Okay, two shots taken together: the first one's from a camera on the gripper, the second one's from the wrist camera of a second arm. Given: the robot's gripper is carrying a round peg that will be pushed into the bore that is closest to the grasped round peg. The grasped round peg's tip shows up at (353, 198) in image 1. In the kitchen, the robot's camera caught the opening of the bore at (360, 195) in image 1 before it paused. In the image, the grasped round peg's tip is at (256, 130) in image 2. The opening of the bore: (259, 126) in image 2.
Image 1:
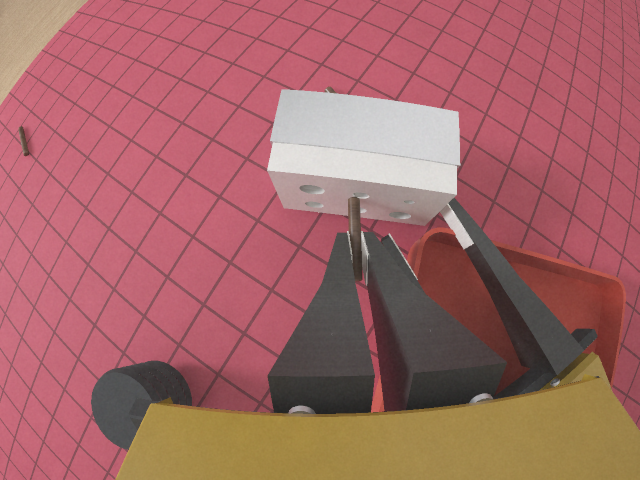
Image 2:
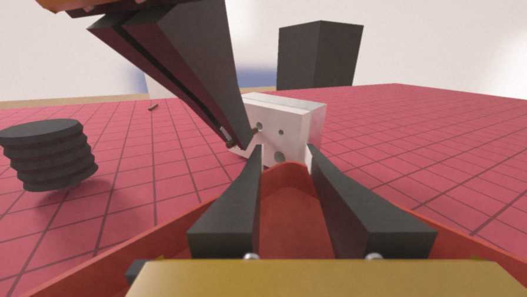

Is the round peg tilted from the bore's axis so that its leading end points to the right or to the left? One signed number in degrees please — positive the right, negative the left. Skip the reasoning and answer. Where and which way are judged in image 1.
-8
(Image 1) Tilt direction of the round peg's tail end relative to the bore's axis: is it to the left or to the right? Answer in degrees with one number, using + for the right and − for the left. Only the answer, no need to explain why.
+8
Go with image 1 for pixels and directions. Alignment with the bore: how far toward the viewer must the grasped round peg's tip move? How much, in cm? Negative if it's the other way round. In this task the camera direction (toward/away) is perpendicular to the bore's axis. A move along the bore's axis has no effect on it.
+0.38
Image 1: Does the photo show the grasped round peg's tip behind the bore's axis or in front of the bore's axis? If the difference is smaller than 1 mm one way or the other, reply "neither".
behind
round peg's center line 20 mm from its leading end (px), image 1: (355, 240)
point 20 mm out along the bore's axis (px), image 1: (356, 237)
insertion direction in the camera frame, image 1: [0.13, -0.97, 0.20]
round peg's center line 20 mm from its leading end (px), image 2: (242, 137)
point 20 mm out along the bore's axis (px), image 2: (243, 132)
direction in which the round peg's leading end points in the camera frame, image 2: [0.50, -0.36, 0.79]
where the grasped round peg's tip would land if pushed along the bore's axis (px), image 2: (256, 130)
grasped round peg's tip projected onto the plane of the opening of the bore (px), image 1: (353, 197)
